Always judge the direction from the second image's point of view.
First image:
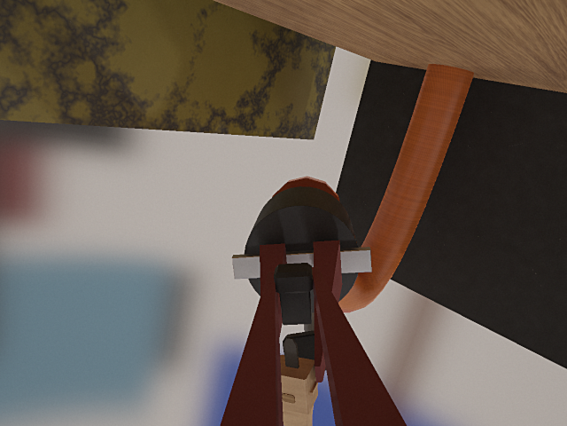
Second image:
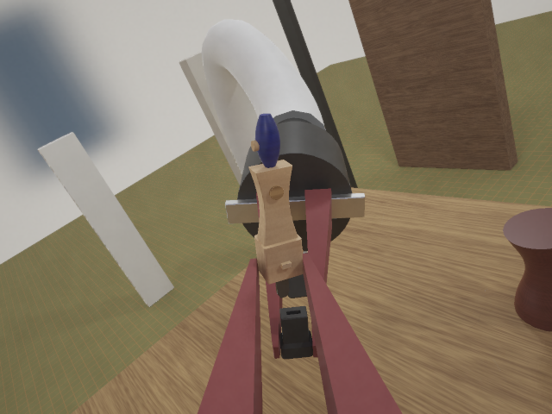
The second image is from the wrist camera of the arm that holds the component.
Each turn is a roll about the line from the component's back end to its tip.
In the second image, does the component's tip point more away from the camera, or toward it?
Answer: Away
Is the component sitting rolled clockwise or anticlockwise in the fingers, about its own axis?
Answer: Anticlockwise
